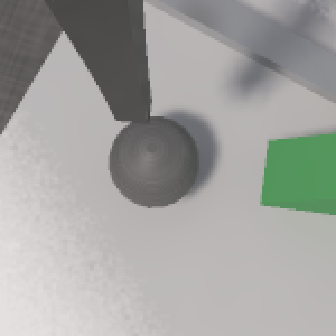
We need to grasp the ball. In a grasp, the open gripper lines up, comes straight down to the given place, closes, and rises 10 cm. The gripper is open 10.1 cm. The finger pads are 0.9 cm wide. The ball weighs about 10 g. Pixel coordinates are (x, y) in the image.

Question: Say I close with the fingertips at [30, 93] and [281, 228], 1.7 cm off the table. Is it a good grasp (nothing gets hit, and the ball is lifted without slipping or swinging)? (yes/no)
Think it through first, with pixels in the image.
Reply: Way in: clear.
The fingers overlap it by 1.5 cm from their tips.
Width at the pads: 3.1 cm
Once gripped, the pads press on it about 10° from head-on.
Weight: about 10 g
Center of mass: [154, 161], 0.0 cm horizontally from the middle of where it's gripped
The pads can hold that.
Answer: yes
